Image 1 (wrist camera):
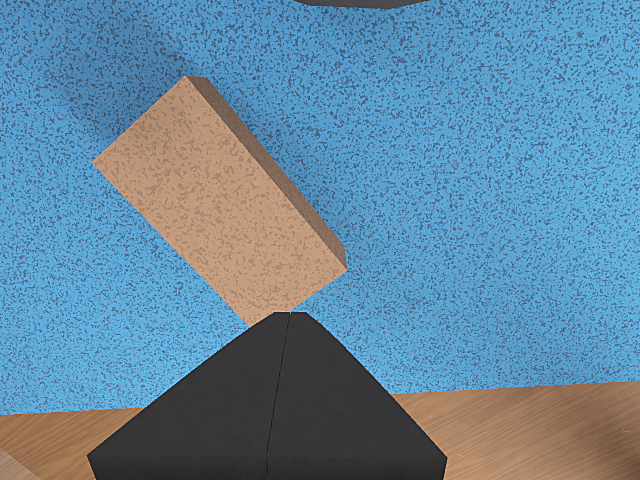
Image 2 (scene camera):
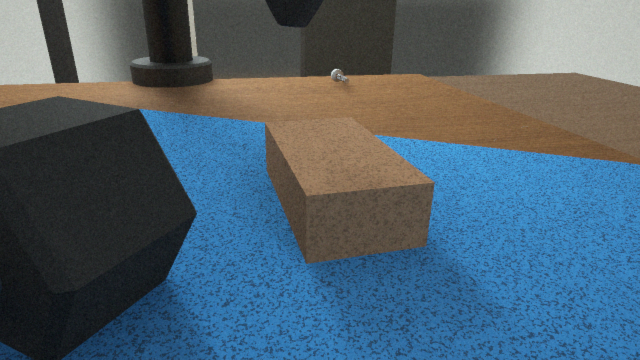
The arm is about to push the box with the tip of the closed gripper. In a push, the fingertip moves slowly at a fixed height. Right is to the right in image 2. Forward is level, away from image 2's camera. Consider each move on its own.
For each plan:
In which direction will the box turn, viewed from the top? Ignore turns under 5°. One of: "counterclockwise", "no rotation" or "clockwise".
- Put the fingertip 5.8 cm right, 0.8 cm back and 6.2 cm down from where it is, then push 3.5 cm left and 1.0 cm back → counterclockwise
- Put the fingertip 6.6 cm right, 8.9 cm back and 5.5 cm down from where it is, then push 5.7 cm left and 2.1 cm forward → clockwise
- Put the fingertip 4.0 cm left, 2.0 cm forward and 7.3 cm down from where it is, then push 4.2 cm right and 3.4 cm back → clockwise
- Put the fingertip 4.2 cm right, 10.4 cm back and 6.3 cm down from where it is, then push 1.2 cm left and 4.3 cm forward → no rotation
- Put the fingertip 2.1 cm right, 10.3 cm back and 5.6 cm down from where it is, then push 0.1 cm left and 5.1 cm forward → no rotation
